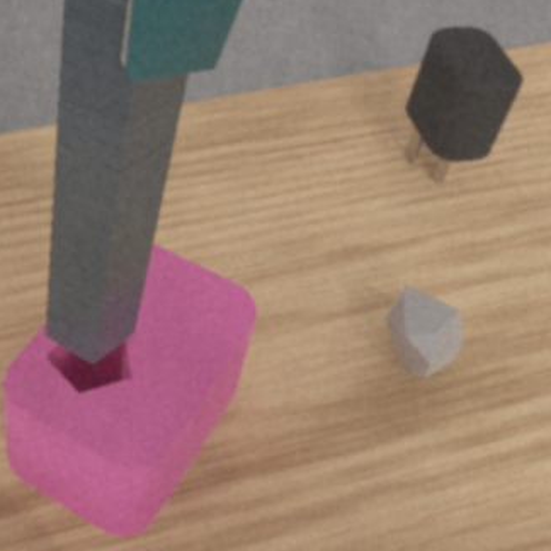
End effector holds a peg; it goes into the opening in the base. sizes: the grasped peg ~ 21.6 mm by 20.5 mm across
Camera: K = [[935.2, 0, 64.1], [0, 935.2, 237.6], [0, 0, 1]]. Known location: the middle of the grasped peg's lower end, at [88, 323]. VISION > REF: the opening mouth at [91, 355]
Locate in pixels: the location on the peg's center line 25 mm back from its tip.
[96, 264]
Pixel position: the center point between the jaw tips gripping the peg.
[141, 10]
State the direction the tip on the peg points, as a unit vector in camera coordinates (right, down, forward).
[-0.05, 0.59, 0.80]
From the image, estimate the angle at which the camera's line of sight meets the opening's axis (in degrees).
36
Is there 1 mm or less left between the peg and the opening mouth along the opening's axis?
No
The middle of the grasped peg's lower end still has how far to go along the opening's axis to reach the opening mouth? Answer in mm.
15 mm
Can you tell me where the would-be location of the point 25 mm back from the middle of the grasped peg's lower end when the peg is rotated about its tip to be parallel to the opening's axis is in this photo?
[93, 253]
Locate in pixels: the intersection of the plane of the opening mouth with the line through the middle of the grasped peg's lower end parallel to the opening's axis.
[86, 360]
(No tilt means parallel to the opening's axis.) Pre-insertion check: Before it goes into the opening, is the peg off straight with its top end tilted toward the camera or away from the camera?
Its top end is tilted 7° toward the camera.
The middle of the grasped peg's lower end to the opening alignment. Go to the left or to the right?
Right
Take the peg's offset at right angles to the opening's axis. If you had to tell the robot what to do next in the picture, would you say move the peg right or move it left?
I'd say move it right.
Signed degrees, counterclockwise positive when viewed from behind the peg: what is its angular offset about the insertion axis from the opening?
+20
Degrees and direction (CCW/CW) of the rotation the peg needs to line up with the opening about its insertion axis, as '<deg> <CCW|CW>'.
20 CW
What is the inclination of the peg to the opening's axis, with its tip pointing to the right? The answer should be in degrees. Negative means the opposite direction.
-2
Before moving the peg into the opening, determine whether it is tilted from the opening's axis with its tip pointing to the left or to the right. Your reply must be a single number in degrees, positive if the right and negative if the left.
-2
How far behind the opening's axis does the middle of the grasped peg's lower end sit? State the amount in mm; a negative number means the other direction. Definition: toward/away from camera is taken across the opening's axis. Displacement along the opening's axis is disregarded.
-2
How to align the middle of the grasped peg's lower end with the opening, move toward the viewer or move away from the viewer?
Away
